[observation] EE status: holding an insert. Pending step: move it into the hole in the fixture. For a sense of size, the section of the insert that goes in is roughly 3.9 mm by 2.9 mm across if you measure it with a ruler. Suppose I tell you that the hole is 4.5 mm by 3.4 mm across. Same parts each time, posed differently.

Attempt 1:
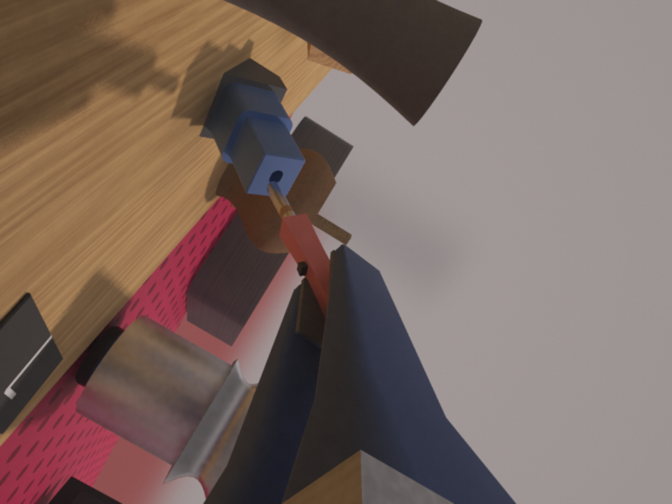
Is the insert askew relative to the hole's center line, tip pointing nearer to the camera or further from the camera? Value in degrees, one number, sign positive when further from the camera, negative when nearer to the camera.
+2
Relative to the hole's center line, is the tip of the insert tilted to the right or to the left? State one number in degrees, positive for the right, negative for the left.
-2
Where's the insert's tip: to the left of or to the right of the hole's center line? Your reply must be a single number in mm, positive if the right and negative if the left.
-2.1
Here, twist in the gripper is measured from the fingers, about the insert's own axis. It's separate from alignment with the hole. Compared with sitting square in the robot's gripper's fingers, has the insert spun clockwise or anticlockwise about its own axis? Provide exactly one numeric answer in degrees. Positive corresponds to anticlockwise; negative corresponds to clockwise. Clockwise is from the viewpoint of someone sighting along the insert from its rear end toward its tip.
+31
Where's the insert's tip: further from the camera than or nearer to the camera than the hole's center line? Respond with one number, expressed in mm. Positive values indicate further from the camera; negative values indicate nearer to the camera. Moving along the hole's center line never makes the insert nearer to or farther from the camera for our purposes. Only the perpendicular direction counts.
-1.9

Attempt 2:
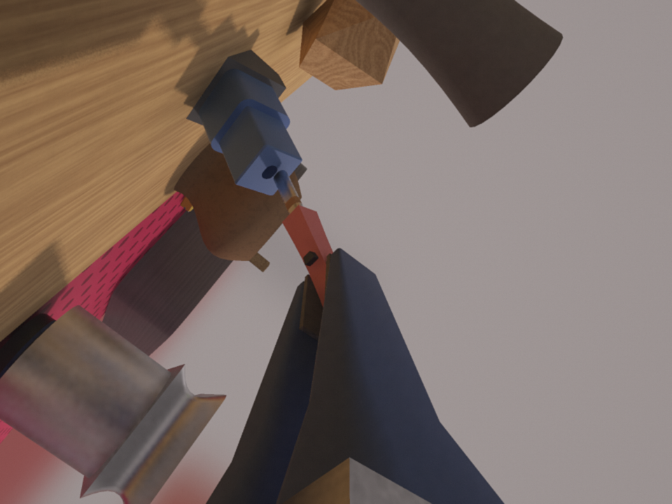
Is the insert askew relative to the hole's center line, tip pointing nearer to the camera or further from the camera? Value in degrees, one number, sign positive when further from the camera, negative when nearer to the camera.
0
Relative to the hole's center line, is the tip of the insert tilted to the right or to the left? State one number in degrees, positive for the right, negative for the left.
0
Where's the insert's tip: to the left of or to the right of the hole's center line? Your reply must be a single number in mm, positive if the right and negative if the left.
+2.0
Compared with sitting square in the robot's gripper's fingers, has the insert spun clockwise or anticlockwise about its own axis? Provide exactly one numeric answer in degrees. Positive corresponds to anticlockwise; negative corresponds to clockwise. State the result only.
0
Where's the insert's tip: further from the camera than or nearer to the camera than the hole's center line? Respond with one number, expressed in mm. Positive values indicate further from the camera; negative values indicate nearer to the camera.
+1.4

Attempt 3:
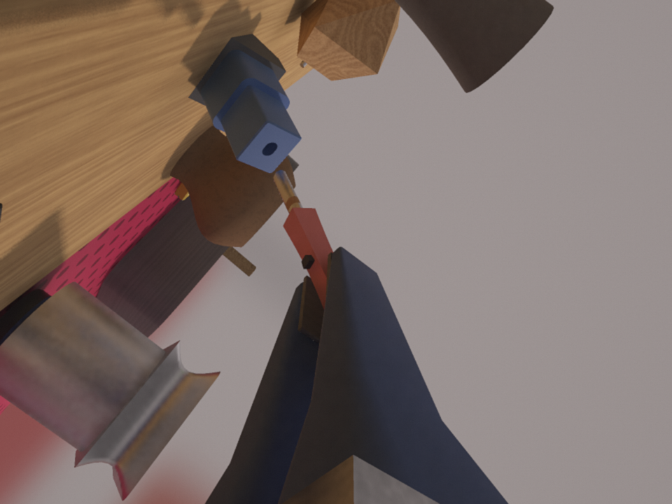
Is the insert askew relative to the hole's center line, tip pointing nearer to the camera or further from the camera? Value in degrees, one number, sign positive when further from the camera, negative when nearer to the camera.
0
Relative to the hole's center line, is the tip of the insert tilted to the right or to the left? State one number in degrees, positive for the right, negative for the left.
0
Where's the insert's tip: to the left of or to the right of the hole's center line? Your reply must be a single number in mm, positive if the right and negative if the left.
-0.8
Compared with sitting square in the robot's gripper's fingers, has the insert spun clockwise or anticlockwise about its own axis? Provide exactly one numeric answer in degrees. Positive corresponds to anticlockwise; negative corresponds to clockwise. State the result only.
+18
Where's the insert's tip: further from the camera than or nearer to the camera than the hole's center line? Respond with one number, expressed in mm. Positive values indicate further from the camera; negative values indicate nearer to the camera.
+1.0

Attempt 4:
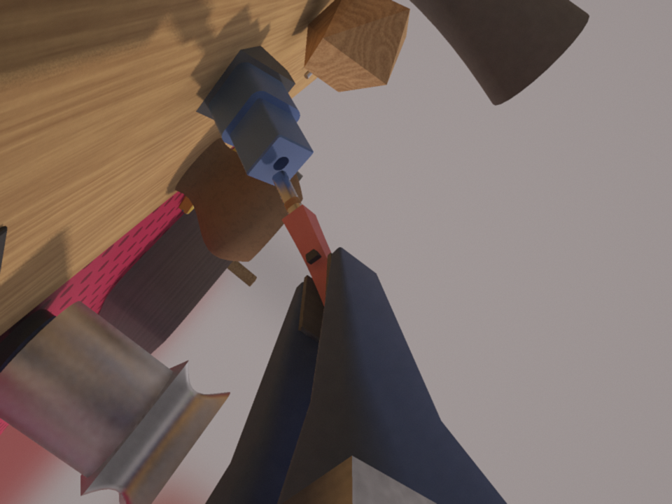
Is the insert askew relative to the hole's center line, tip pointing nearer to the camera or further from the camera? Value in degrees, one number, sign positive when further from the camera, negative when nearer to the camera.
-1
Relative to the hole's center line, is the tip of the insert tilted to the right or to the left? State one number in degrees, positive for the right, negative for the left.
+1
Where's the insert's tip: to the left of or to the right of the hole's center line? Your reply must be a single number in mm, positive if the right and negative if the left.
-1.8
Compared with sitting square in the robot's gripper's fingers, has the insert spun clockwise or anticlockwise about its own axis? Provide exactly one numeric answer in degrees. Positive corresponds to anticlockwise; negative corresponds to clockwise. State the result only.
-15
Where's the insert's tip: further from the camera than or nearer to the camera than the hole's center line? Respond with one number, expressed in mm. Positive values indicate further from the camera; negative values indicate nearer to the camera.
+1.5

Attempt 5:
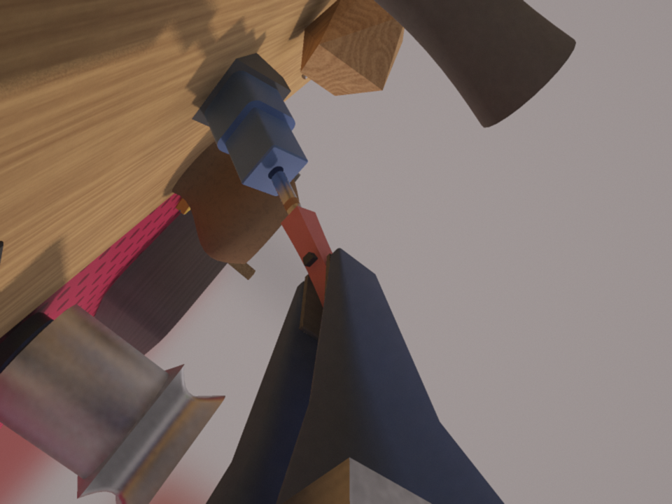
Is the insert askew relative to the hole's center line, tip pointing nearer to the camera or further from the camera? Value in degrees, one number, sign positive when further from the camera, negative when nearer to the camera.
0
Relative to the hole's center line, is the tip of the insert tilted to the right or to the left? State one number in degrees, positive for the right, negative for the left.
0
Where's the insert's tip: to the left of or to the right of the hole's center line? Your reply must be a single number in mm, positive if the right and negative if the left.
+0.1
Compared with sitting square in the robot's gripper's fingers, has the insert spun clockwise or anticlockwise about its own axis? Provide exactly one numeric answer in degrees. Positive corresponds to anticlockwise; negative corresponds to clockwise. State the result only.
0
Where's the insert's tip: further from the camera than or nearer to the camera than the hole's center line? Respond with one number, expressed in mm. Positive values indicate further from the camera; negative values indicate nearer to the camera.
-0.1

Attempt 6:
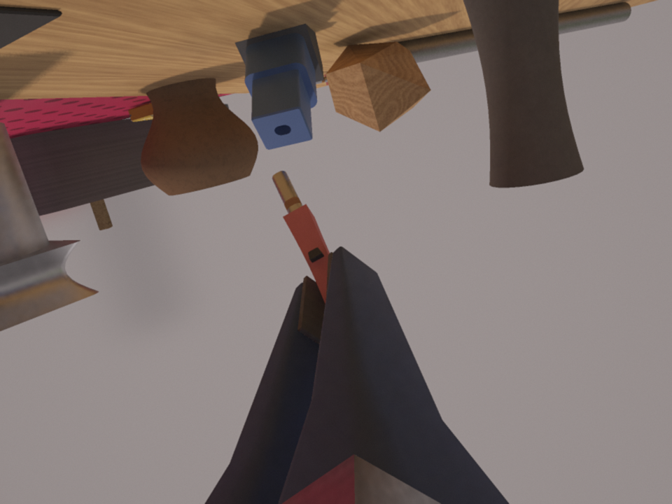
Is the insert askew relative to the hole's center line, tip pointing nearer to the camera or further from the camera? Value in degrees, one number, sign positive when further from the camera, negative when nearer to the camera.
+4
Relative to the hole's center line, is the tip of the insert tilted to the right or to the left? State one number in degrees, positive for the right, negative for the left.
-18
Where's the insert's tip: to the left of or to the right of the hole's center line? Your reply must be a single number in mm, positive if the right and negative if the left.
-1.1
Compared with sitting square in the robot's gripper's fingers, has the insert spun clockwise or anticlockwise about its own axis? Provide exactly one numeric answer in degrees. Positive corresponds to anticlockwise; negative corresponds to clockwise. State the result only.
-26
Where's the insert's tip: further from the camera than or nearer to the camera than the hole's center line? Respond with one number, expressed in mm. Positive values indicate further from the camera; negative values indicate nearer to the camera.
-0.9

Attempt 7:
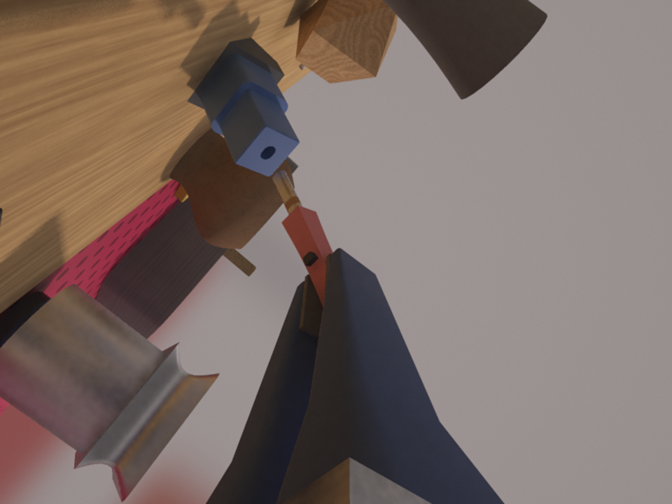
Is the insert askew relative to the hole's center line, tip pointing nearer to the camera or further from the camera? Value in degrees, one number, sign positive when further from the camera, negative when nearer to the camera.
0
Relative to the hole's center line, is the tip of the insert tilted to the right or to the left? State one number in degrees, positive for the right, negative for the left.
0
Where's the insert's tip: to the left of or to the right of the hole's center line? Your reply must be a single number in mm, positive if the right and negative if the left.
0.0
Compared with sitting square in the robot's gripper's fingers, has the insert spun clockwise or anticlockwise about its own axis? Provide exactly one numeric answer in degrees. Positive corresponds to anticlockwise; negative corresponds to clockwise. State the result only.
0
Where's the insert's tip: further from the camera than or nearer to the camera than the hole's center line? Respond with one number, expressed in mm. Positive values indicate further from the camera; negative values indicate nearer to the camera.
0.0

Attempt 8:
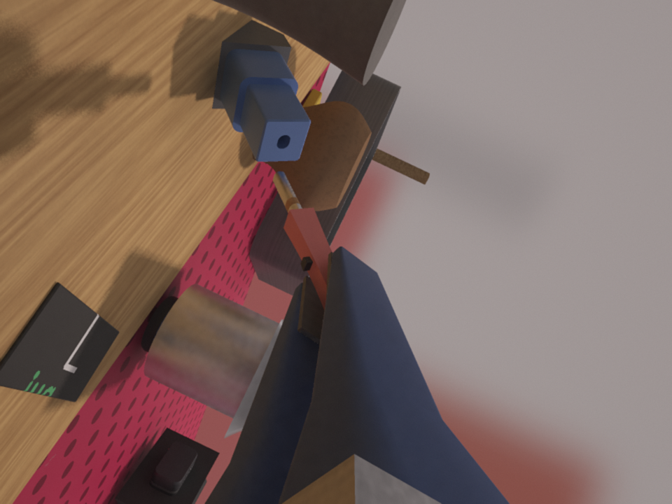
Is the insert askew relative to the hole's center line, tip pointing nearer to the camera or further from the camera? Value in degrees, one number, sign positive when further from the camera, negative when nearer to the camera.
0
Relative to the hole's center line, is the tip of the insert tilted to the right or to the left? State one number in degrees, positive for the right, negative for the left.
0
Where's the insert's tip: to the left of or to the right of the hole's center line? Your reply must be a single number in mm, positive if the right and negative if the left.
-5.0
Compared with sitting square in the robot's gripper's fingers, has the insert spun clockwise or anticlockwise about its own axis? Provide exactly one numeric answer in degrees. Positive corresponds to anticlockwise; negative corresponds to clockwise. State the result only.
+27
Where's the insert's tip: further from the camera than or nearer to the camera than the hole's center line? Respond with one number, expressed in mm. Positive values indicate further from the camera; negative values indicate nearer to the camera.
+0.5
